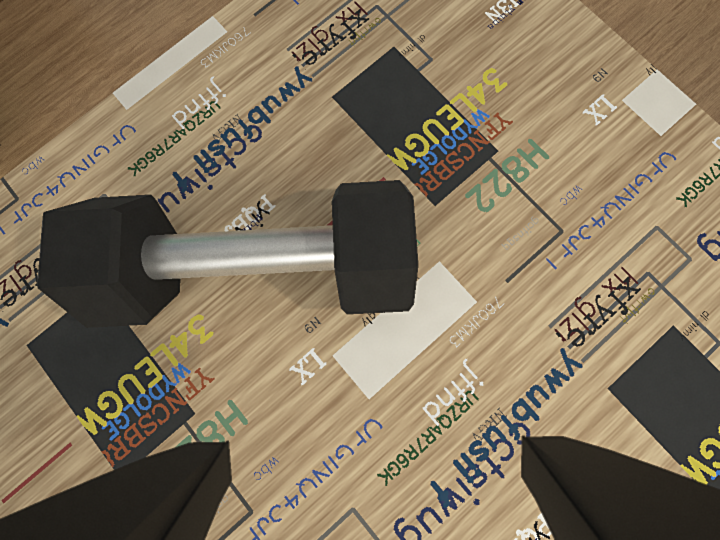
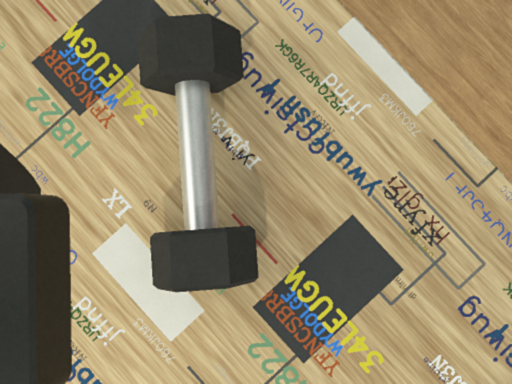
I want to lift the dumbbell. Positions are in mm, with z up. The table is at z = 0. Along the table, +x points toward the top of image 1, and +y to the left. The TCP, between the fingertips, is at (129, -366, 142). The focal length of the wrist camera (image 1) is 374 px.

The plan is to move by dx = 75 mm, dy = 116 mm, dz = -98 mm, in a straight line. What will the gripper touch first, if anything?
The dumbbell

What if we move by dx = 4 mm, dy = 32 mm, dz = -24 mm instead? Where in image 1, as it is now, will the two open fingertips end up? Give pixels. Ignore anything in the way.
(152, 415) and (372, 411)

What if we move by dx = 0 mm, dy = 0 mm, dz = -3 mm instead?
(235, 456) and (515, 451)
